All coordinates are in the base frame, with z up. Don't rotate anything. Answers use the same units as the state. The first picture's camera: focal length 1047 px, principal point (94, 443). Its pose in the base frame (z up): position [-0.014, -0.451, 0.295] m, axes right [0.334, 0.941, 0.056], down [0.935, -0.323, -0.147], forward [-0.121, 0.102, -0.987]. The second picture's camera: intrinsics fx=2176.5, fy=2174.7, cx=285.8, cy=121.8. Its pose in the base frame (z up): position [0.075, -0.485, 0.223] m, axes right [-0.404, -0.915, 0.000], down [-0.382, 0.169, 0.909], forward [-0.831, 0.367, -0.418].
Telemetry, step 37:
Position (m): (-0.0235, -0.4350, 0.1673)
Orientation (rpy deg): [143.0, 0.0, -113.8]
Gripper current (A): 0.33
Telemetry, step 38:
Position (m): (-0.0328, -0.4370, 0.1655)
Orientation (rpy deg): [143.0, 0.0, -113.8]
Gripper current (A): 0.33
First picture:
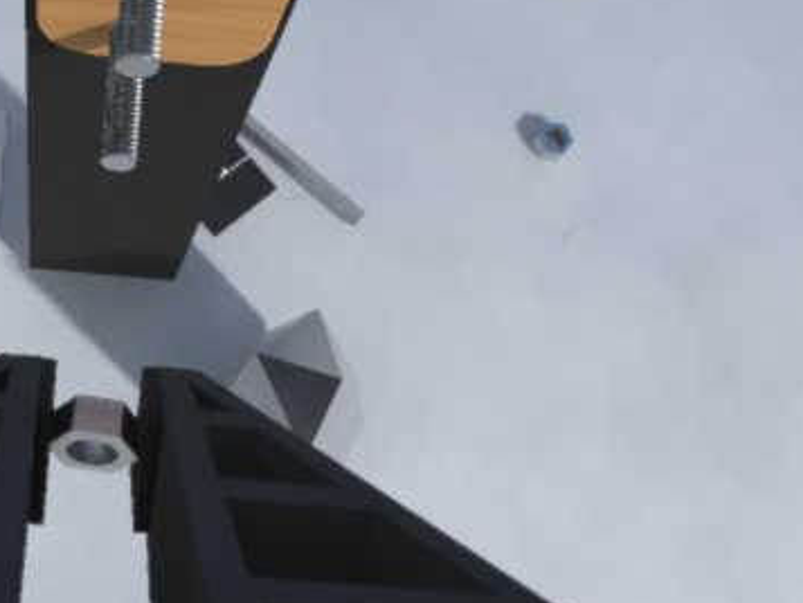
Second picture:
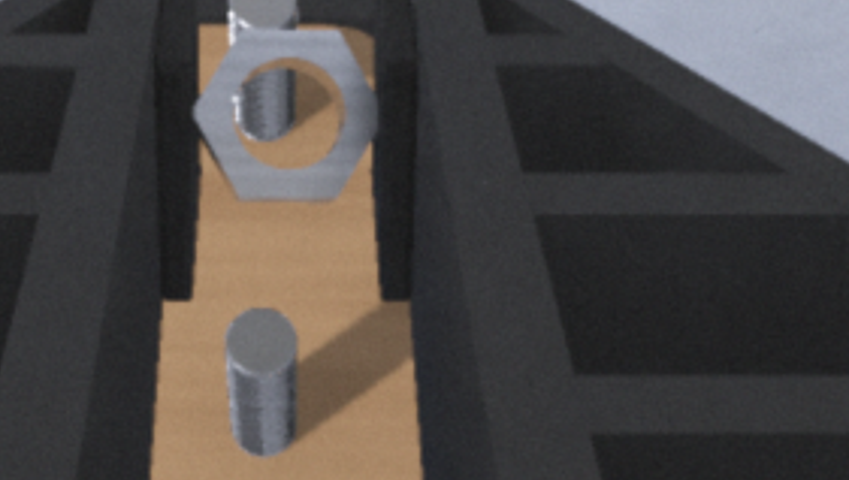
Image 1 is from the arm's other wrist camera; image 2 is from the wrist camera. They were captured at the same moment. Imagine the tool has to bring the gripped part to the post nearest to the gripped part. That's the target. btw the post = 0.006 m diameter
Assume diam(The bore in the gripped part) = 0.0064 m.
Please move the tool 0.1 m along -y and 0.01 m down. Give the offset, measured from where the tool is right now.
(0.0000, -0.1000, -0.0100)
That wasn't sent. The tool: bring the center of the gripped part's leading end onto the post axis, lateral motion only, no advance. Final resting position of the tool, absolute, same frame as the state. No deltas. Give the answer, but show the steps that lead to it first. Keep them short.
Now at (-0.0328, -0.4370, 0.1655)
Move by (0.0007, 0.0017, -0.0025)
x: -0.0328 + 0.0007 = -0.0321
y: -0.4370 + 0.0017 = -0.4353
z: 0.1655 - 0.0025 = 0.1630
Answer: (-0.0321, -0.4353, 0.1630)
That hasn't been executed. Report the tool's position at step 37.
(-0.0235, -0.4350, 0.1673)
